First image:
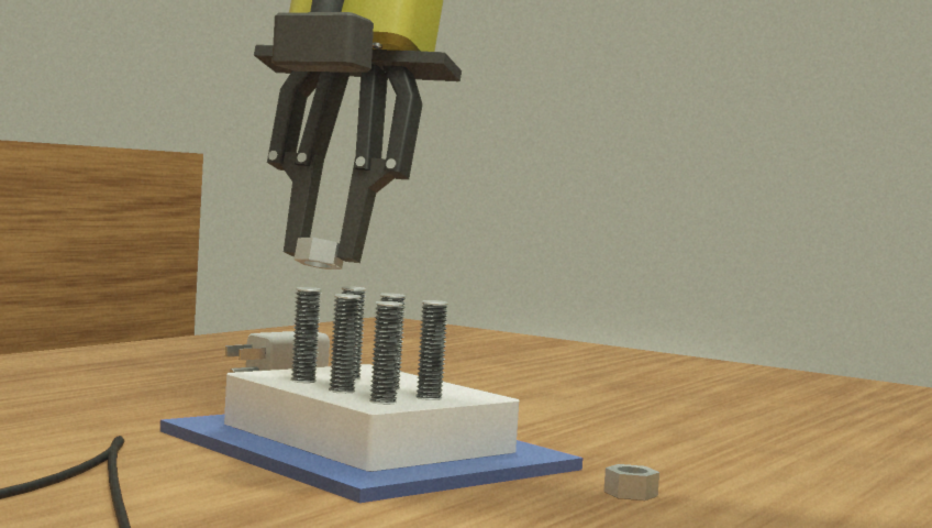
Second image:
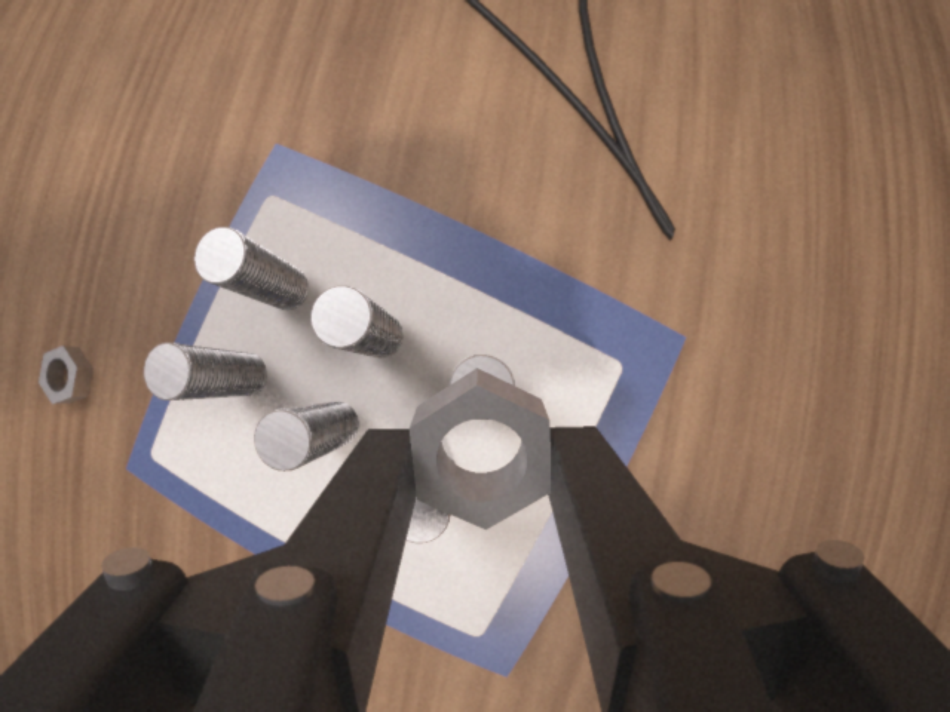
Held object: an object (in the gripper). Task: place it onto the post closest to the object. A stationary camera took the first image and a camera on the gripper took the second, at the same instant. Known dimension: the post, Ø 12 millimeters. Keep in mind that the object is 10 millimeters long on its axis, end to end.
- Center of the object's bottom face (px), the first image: (318, 264)
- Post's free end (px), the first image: (308, 288)
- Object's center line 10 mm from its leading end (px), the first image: (321, 243)
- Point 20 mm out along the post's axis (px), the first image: (311, 243)
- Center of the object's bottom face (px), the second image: (481, 435)
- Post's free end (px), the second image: (481, 387)
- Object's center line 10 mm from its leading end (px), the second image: (481, 461)
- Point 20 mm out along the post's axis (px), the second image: (483, 389)
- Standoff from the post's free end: 10.3 mm
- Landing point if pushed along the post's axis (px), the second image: (480, 429)
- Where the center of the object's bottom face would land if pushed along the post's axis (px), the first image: (316, 287)
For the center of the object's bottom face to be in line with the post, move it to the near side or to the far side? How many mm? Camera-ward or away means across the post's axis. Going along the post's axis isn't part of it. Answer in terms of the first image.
6.6 mm to the near side
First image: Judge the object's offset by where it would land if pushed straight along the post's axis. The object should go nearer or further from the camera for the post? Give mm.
Nearer, 6.6 mm.
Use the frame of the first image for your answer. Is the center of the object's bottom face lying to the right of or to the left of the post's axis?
Right
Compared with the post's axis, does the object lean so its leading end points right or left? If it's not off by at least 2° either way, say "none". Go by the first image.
Left
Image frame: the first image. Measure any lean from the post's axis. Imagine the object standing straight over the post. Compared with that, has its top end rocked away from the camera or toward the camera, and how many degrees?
Away from the camera, 13 degrees.
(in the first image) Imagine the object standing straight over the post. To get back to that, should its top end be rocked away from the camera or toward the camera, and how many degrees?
Toward the camera, 13 degrees.
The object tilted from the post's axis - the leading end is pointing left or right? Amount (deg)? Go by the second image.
0°
